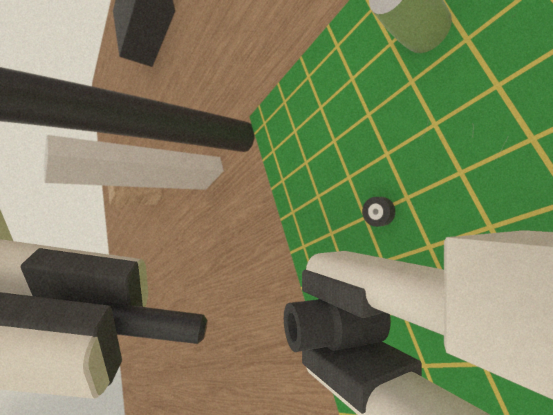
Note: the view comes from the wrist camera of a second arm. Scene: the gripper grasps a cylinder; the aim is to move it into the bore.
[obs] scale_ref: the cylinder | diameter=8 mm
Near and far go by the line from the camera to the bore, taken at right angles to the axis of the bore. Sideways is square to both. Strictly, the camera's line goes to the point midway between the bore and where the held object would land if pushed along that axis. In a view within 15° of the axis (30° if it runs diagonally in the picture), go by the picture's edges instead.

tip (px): (205, 329)
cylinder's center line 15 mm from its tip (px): (153, 323)
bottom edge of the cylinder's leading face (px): (203, 339)
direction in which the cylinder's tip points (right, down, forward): [0.98, 0.16, 0.09]
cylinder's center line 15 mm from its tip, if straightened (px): (149, 337)
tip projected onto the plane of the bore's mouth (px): (290, 317)
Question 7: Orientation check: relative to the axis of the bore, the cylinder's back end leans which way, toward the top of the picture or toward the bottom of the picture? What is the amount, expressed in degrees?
up, 14°
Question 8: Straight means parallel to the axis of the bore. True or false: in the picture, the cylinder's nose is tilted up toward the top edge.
False
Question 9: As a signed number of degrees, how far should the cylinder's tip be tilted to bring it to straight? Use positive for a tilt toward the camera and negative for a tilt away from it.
-9°
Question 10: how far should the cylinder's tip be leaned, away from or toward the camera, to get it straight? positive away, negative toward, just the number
+9°
